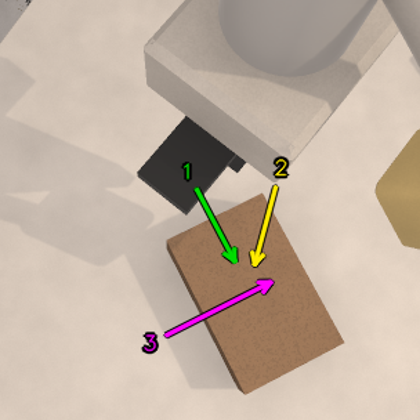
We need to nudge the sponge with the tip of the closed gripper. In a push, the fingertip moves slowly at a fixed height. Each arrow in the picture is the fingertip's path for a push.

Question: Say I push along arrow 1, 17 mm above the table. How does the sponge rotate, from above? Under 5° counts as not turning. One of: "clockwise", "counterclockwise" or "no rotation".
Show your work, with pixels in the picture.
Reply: The push goes from (196, 189) to (234, 261).
In the picture, it goes mostly down.
The center of mass is at (250, 292).
The push's line passes through the center of mass.
Pushing down, through the center of mass, slides it with almost no turn.
Answer: no rotation
